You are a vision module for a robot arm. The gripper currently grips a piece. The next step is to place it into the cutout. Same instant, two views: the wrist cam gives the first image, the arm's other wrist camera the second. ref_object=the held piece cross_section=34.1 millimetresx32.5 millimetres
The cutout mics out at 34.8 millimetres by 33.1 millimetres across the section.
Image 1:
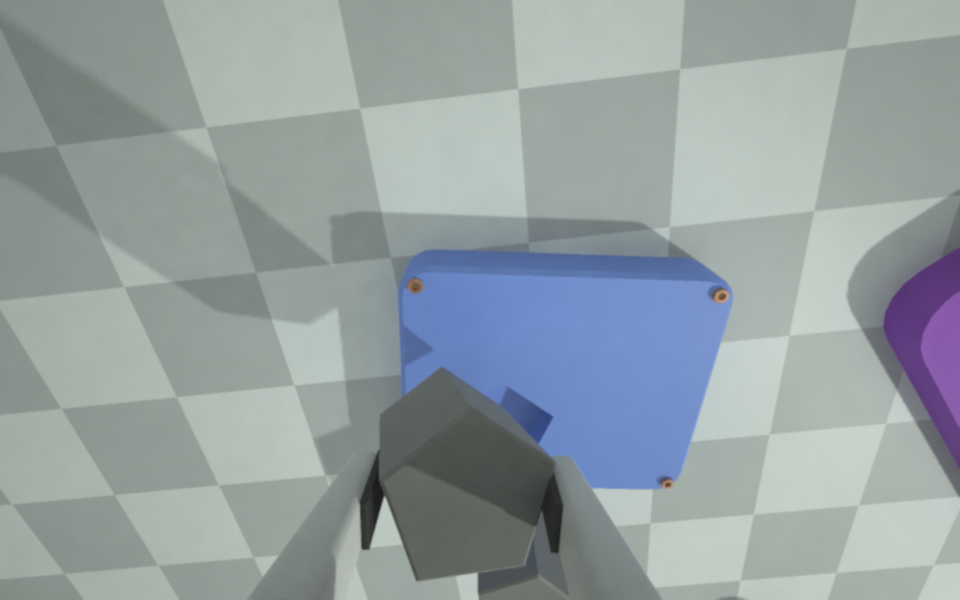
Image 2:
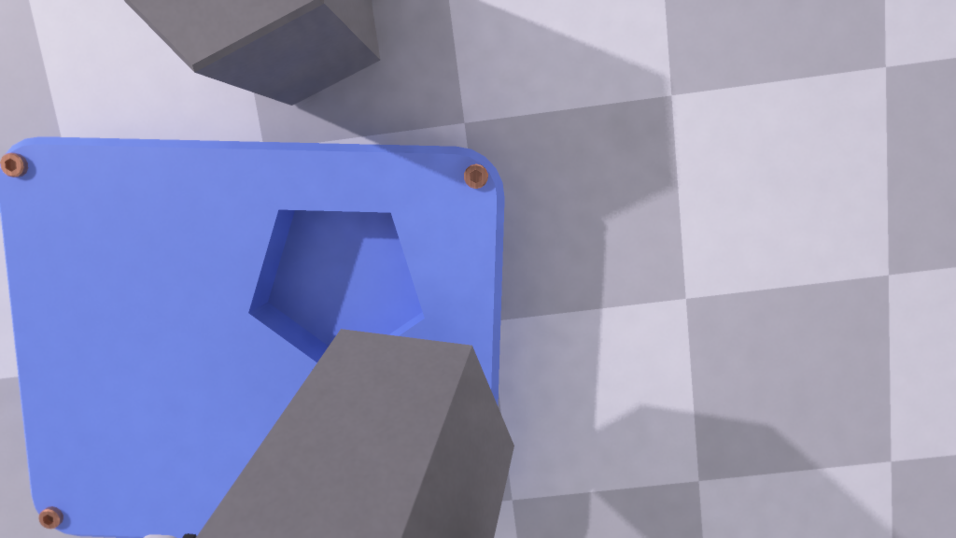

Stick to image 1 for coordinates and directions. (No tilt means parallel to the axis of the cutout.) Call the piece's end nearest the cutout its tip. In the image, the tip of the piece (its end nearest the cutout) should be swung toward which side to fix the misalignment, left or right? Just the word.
right
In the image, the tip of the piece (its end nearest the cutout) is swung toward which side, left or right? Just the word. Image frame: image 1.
left
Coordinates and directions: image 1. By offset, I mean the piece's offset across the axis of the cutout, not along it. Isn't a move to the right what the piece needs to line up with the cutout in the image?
Yes
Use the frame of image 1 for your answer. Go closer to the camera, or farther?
Farther.
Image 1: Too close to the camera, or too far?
Too close.
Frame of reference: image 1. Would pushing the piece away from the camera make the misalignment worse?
No
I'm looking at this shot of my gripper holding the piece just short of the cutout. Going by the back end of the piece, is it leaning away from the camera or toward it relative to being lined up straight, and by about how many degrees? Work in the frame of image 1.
Toward the camera, 22°
